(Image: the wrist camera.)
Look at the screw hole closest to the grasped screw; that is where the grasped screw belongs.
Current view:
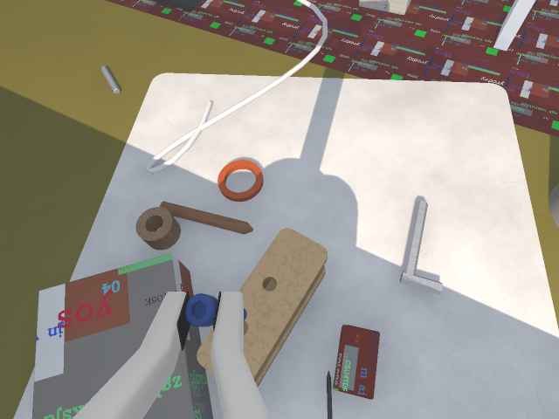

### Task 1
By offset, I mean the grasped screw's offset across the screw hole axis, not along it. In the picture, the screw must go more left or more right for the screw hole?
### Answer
More left

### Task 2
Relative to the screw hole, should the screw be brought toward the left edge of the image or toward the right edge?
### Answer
It should be brought toward the left edge.

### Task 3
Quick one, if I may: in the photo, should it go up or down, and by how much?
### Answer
Down, 4.3 mm

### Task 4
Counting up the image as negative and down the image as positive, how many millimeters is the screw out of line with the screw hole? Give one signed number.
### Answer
-4.3 mm

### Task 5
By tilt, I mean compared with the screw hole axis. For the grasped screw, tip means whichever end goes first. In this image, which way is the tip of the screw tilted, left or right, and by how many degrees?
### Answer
Right, 8 degrees

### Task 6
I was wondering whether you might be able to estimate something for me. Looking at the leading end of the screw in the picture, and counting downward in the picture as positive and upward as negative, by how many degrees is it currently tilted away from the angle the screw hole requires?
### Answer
-8°

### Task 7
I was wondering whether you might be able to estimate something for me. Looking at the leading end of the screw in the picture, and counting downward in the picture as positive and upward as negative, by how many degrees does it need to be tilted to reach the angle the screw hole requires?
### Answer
+8°

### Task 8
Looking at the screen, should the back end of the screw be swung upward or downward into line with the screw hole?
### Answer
upward
